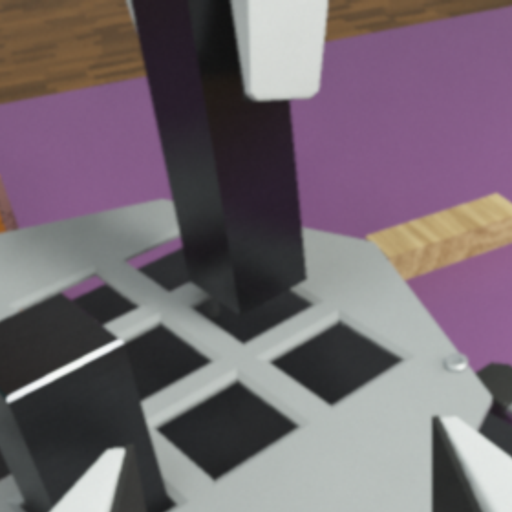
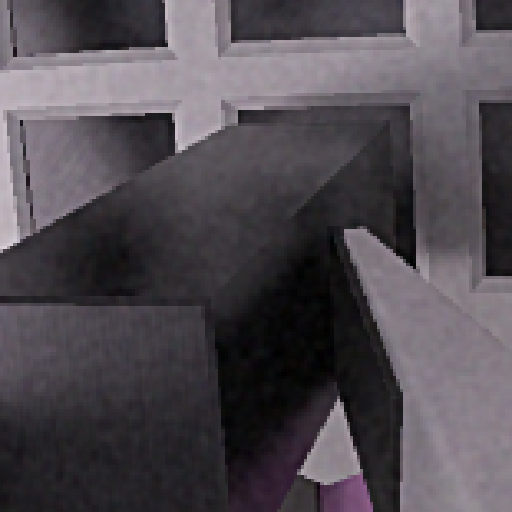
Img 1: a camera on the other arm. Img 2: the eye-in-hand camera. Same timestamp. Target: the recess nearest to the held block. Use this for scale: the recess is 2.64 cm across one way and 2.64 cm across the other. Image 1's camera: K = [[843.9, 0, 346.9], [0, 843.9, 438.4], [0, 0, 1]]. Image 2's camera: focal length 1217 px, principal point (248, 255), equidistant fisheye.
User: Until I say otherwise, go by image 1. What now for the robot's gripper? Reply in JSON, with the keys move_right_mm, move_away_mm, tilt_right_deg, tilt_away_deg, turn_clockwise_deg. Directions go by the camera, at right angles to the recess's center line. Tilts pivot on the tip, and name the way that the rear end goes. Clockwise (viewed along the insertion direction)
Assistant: {"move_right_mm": -0.1, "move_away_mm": 0.5, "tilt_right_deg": 0, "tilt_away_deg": 0, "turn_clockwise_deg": 0}
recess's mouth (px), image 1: (251, 301)
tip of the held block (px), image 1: (248, 281)
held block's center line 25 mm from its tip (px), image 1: (236, 202)
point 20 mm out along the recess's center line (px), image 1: (241, 241)
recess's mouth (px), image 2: (325, 195)
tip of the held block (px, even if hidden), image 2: (313, 204)
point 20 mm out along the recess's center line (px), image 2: (296, 226)
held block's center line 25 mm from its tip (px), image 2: (271, 246)
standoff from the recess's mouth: 7.2 mm
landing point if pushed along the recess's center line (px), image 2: (322, 194)
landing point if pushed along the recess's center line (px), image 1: (251, 302)
